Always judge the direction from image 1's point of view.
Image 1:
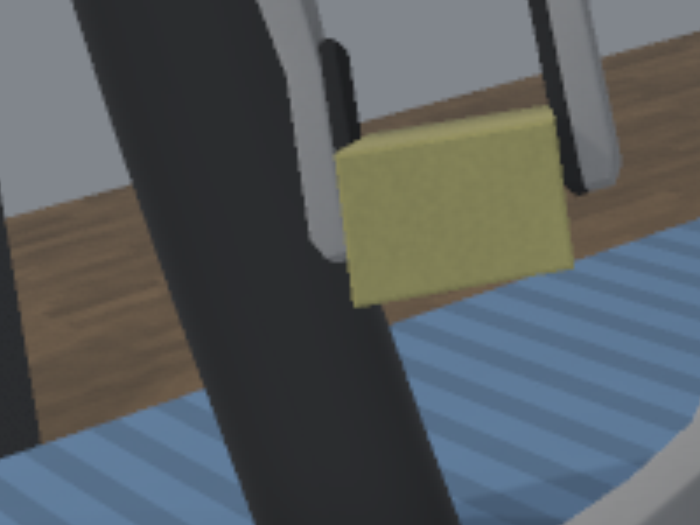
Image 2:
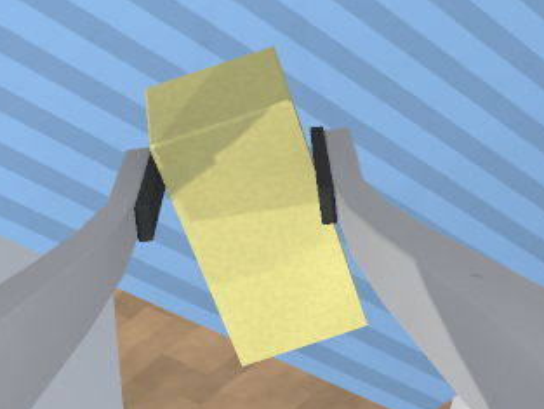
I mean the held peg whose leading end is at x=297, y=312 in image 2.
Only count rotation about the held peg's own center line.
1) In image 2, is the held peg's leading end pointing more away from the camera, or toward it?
away
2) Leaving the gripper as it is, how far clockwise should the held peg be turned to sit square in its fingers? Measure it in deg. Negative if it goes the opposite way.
-7
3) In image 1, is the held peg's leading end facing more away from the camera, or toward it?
toward
